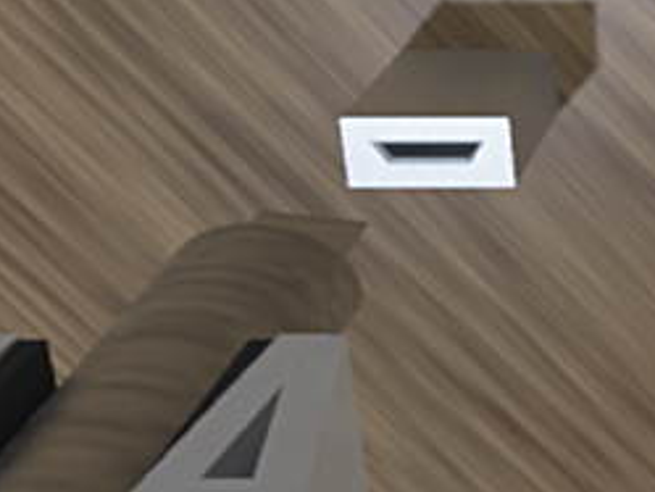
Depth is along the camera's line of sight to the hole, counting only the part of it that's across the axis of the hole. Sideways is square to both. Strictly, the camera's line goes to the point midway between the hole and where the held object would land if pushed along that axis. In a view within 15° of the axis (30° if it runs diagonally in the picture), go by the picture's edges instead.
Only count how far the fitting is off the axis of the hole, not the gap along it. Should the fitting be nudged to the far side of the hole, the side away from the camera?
Yes

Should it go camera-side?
No.

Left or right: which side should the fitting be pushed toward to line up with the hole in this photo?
right

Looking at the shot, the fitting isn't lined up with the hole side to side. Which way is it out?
Left

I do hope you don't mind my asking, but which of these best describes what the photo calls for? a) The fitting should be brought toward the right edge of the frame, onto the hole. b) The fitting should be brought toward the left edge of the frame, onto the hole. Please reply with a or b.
a

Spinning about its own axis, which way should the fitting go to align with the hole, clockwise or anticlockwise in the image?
It should go anticlockwise.

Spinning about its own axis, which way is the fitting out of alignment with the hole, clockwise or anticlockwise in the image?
It's out clockwise.

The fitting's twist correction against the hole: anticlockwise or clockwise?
The twist correction is anticlockwise.
